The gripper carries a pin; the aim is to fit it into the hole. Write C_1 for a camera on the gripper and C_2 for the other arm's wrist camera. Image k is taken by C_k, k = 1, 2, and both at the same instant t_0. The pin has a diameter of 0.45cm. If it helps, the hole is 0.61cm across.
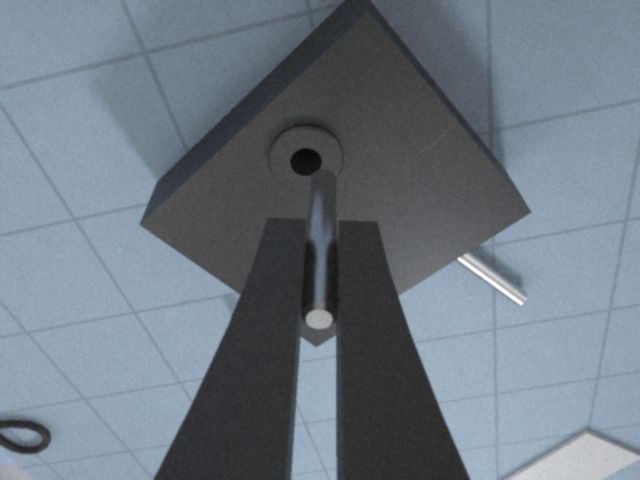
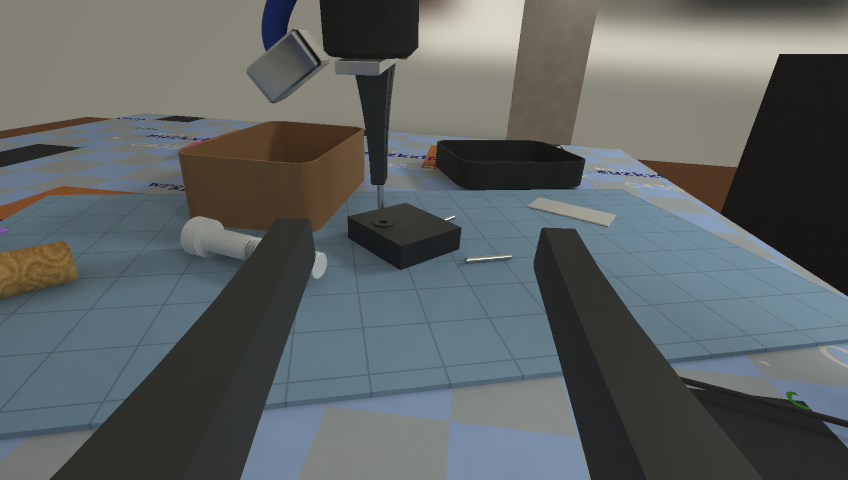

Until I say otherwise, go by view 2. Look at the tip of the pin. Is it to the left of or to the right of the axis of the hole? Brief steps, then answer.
Tip at (381,208), hole at (382,221)
Gap along the axis ≈ 9.1 mm
Pushed straight in, it lands at (380,220)
Its miss has a component of 2.1 px to the left
Scale that way ≈ 1.43 px/mm
Offset = 2.1 / 1.43 = 1.5 mm
=> Left

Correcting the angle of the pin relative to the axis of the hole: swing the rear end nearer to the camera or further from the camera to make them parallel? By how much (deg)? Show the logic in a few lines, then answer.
Tip at (381,208)
10 mm back along its center line: (380,194)
If it were straight, that would be at (381,194)
The difference has a component of 0.2 px nearer to the camera
At about 0.46 px/mm, that's 0.2 / 0.46 = 0.4 mm
Its rear end leans asin(0.4 / 10) = 2° that way, so its tip points further from the camera
=> 2° further

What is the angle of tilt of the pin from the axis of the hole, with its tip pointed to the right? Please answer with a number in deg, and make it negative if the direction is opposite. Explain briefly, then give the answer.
Tip at (381,208)
10 mm back along its center line: (380,194)
If it were straight, that would be at (381,194)
The difference has a component of 0.6 px to the left
At about 1.47 px/mm, that's 0.6 / 1.47 = 0.4 mm
Its rear end leans asin(0.4 / 10) = 2° that way, so its tip points to the right
=> 2

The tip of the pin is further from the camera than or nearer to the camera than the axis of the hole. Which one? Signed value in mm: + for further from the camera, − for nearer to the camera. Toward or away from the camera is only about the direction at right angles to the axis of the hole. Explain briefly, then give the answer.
View 2: tip at (381,208), hole at (382,221)
View 1: tip at (323,178), hole at (306,162)
Let g be the gap along the axis, d the offset away from view 2's camera, and s the offset to the right in view 2
s ≈ -1.5 mm
In view 2 it looks 9.6 mm out along the axis: 0.93 g + 0.37 d = 9.6
In view 1 it looks 3.0 mm across the axis (right is positive): 1.0 d + 0.1 s = 3.0
Solving: g = 9.1 mm, d = 3.2 mm
=> 3.2
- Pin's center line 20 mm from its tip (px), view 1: (321,248)
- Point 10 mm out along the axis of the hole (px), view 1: (306,190)
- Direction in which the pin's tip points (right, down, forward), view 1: [0.02, -0.59, 0.81]
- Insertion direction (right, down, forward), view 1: [-0.03, -0.62, 0.79]
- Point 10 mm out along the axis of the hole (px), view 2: (383,208)
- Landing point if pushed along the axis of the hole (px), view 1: (321,153)

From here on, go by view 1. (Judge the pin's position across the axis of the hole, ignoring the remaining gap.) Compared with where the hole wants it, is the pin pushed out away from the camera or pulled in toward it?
Pulled in

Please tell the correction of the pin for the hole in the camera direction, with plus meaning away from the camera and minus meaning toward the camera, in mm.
+1.7 mm

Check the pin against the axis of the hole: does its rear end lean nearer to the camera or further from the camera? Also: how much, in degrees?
2° nearer

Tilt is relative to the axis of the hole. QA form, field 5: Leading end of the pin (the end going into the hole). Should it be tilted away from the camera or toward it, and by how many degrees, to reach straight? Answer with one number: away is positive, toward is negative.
-2°
